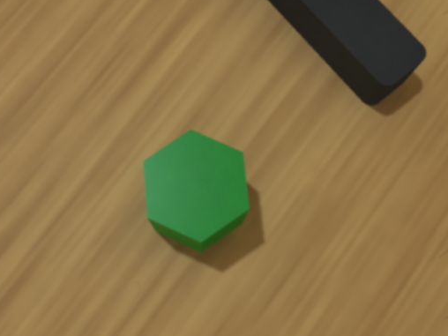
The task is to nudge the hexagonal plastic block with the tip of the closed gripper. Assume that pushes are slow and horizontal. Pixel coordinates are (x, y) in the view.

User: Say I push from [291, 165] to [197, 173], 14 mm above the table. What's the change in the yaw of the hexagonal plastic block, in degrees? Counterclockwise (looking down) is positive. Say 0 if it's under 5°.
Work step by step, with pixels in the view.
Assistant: In the view, it goes mostly left.
The center of mass is at [196, 194].
The push's line passes above the center of mass.
Pushing left, above the center of mass, turns it counterclockwise.
Answer: 29
